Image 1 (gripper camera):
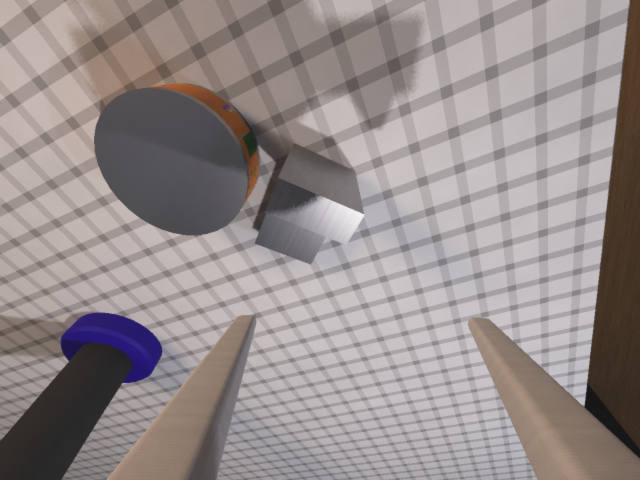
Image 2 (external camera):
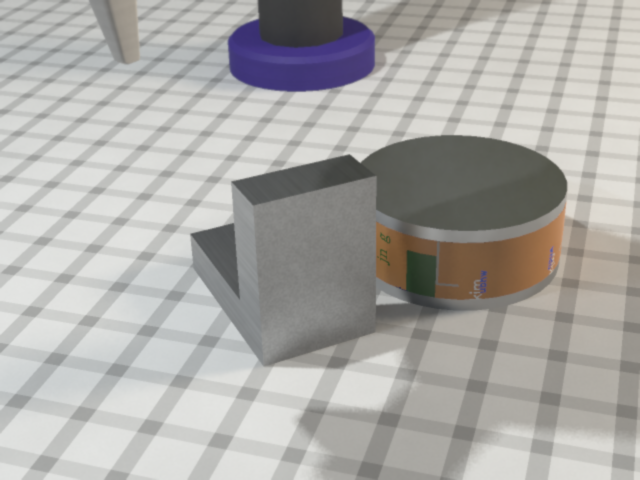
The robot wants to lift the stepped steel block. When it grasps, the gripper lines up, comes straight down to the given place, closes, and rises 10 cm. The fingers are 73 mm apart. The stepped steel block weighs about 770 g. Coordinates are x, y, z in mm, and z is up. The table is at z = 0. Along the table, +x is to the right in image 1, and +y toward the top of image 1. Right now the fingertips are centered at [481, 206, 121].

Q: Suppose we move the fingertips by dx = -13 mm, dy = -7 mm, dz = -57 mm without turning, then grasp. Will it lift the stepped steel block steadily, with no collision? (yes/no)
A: no

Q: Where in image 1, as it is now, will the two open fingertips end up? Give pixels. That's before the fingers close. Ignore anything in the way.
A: [257, 245] and [394, 245]

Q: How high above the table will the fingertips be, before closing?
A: 64 mm

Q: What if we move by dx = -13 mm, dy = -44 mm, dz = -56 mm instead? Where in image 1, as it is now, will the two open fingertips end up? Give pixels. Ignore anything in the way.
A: [264, 296] and [387, 298]

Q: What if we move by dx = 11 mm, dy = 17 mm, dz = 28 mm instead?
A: [268, 359] and [588, 365]
